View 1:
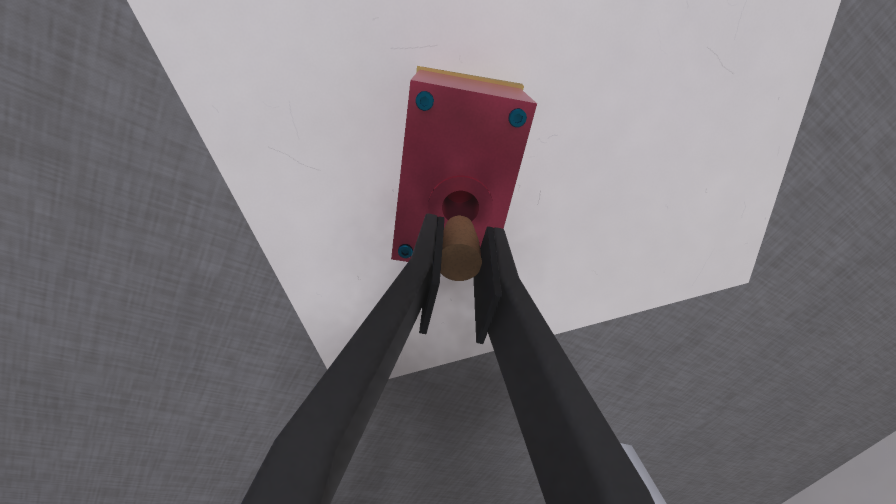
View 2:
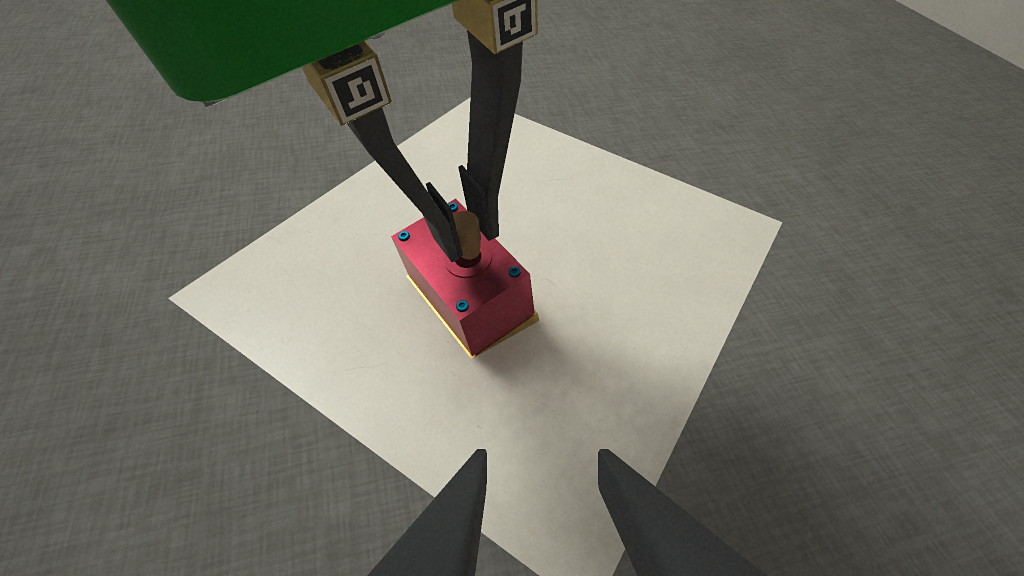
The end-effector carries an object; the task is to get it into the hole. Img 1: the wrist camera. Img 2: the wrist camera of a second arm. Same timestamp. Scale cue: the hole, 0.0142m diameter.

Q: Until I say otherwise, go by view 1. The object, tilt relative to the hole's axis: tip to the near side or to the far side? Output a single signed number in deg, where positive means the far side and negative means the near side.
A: -4
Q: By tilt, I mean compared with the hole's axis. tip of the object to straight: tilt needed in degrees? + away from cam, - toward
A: +4°
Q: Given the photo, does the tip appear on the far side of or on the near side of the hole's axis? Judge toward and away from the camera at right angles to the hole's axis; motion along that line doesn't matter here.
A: far side
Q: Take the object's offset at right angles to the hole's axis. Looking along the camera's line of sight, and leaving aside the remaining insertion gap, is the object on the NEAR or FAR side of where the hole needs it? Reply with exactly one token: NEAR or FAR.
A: FAR
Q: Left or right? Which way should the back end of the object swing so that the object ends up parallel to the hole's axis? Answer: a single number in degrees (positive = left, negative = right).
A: -1
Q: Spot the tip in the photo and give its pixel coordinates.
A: (459, 228)
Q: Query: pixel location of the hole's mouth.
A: (460, 208)
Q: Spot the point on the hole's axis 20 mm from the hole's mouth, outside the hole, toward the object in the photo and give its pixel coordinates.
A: (461, 232)
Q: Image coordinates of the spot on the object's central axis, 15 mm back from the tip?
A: (459, 250)
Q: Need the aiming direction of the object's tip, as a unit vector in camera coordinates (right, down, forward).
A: [0.02, -0.56, 0.83]
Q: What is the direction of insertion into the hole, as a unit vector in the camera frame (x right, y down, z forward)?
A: [0.01, -0.50, 0.86]
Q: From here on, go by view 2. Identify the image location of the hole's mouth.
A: (467, 257)
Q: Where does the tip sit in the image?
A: (469, 250)
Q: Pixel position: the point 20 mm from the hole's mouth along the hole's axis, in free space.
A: (460, 231)
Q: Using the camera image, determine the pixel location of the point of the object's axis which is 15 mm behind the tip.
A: (465, 232)
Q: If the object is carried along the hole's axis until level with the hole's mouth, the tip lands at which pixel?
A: (472, 261)
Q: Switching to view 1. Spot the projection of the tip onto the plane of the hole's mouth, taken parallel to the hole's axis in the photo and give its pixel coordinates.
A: (459, 217)
